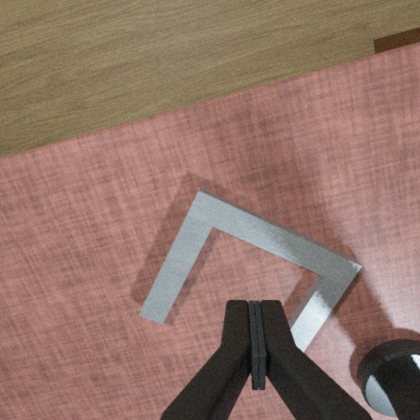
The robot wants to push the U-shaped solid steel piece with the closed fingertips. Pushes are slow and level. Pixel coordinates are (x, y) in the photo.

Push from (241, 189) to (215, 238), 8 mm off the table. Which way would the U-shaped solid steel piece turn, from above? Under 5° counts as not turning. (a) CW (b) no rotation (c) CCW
c

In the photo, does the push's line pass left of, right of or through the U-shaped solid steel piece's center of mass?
Left of it
